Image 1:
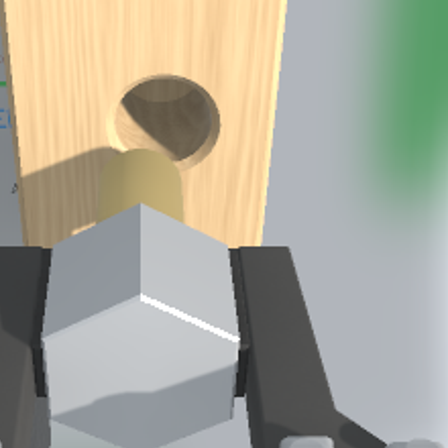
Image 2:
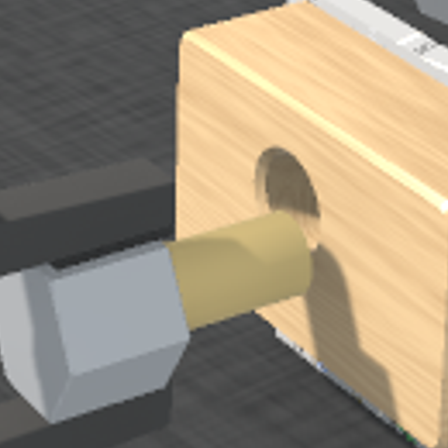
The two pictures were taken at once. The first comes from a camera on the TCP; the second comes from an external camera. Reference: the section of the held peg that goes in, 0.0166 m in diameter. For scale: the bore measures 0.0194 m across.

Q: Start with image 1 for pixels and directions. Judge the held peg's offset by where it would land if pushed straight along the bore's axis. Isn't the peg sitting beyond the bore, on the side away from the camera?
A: Yes

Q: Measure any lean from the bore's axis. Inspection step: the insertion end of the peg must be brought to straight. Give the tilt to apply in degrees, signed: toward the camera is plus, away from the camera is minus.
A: 2°

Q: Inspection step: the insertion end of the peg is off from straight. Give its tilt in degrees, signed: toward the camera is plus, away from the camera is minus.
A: -2°

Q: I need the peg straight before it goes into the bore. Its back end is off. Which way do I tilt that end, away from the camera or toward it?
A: Away from the camera.

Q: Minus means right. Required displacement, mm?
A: -4.7 mm

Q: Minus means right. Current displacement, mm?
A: 4.7 mm

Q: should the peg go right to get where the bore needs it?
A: yes
